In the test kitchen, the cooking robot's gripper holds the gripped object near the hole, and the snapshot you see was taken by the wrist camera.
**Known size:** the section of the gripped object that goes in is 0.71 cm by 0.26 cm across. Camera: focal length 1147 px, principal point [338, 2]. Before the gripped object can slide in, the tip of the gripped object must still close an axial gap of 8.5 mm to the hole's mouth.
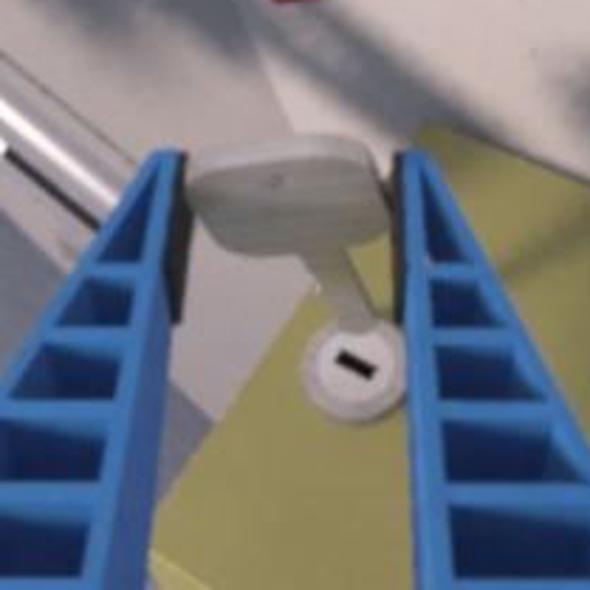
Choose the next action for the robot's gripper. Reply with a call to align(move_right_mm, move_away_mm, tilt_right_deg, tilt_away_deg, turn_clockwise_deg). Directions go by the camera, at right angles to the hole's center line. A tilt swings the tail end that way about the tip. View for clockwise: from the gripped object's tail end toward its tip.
align(-1.5, -1.9, 9, 5, 31)
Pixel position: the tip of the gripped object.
[359, 328]
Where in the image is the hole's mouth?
[355, 364]
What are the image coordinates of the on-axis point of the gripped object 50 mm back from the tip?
[279, 179]
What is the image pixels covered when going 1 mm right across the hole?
5.9
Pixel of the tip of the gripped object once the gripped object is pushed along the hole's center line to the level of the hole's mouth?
[363, 353]
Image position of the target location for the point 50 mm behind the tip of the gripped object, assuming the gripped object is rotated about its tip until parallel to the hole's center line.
[333, 141]
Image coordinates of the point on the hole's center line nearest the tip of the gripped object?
[352, 339]
